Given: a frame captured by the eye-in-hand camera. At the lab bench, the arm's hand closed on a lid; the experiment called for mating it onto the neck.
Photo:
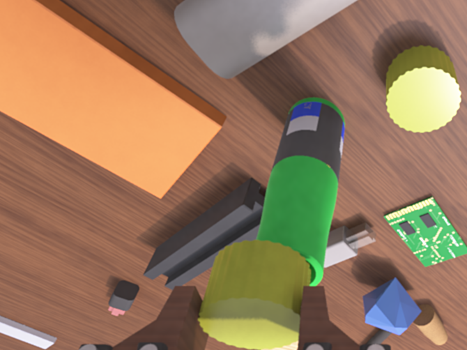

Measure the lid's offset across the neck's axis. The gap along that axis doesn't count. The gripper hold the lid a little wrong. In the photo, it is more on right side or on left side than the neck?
Left side

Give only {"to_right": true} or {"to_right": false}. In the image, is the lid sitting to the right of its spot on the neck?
{"to_right": false}

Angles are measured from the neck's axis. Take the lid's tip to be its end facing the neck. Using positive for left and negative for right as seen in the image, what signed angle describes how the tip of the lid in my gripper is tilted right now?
3°

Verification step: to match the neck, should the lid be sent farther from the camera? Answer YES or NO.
YES
